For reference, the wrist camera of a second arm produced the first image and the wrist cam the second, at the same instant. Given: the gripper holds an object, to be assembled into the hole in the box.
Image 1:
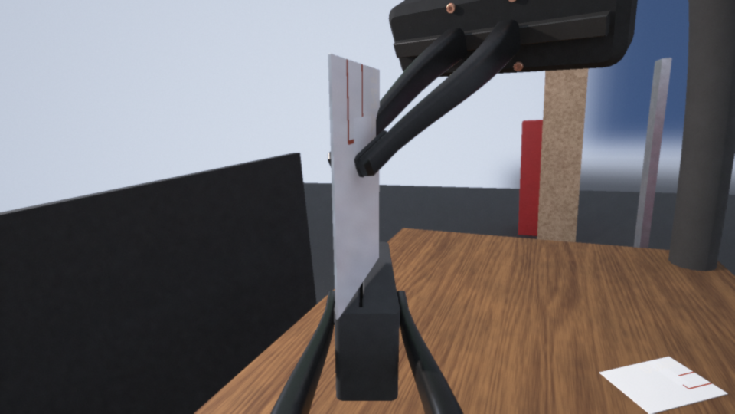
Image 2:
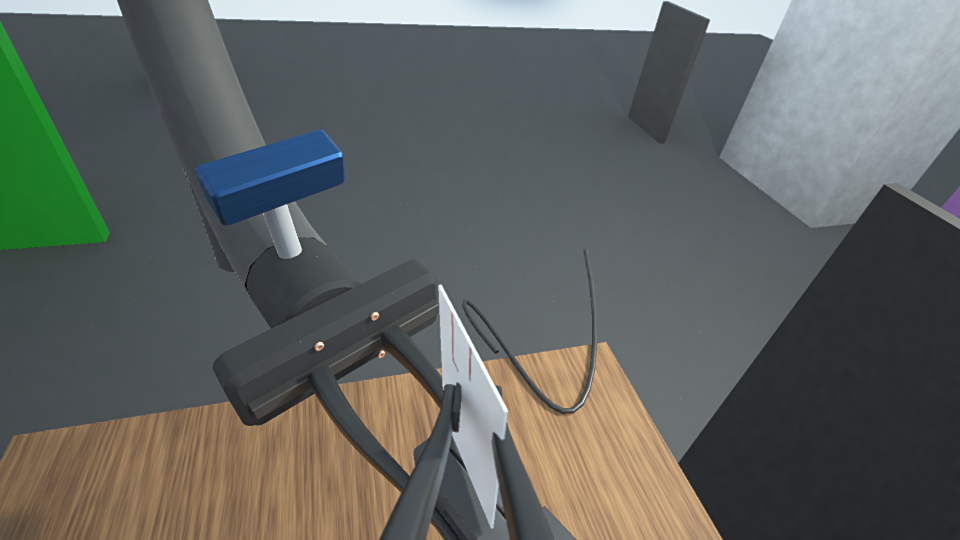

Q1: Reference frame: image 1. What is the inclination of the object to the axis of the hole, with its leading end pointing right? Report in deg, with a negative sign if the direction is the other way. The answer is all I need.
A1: 0
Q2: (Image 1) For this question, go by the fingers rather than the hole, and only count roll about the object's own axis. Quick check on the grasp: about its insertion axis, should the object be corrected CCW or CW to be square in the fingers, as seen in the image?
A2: CW
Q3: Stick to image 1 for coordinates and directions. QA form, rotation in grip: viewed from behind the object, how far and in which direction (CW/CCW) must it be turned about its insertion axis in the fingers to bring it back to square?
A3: 24° CW
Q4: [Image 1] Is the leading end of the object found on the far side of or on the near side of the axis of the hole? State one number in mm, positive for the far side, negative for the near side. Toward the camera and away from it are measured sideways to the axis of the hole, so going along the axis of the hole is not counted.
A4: -10.5
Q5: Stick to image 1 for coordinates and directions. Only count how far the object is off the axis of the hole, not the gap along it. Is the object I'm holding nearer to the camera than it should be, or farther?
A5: It's nearer than it should be.
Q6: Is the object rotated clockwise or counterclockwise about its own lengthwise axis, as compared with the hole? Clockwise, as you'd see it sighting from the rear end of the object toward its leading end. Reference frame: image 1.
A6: Clockwise
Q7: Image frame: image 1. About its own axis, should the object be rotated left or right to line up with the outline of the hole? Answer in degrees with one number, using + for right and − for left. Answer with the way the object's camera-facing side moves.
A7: 17
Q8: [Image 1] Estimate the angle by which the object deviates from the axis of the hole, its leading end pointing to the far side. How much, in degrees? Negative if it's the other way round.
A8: 2
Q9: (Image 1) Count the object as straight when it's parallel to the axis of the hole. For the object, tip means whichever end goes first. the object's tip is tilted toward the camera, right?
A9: no
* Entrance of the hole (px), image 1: [361, 275]
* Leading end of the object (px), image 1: [360, 283]
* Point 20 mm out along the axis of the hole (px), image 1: [361, 232]
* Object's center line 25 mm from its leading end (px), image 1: [360, 226]
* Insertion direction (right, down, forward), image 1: [0.00, 0.97, 0.22]
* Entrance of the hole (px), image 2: [481, 487]
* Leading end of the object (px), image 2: [466, 466]
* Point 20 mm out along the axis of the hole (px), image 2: [483, 466]
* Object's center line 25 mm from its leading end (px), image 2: [466, 437]
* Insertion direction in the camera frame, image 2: [-0.05, 0.73, 0.68]
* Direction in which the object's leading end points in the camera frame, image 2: [-0.03, 0.75, 0.66]
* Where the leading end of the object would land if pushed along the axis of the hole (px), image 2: [466, 467]
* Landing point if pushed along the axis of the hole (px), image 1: [360, 286]
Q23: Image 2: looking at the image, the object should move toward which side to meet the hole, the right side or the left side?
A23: the right side
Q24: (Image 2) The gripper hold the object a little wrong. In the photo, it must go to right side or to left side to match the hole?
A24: Right side
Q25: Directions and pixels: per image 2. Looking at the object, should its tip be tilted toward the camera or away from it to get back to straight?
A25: away
